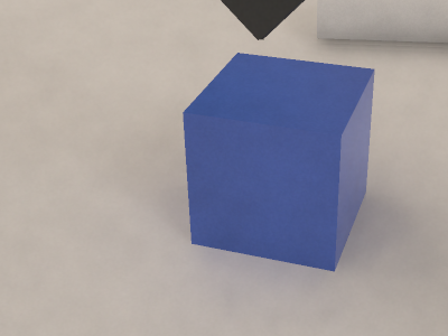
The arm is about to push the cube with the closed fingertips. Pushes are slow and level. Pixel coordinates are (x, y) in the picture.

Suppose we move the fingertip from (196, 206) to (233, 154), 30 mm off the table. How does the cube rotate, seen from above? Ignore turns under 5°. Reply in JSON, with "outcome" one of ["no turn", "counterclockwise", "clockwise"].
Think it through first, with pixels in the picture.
In the picture, it goes mostly up.
The center of mass is at (283, 156). Projected to the push's height, it's at (283, 148).
The push's line passes left of the center of mass.
Pushing up, left of the center of mass, turns it clockwise.
Answer: {"outcome": "clockwise"}
